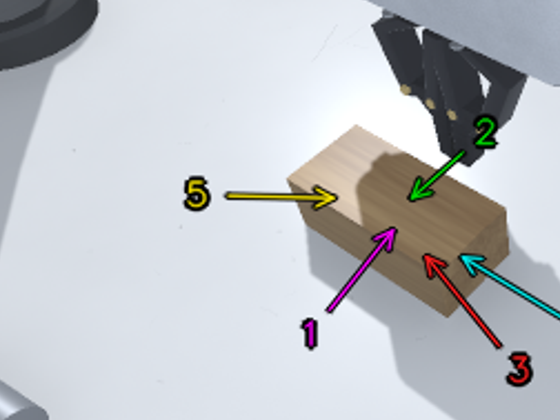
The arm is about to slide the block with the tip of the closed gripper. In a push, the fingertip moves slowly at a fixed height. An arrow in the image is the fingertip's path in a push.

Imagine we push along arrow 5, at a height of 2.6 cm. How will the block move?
It slides, and turns clockwise by about 10° (seen from above).
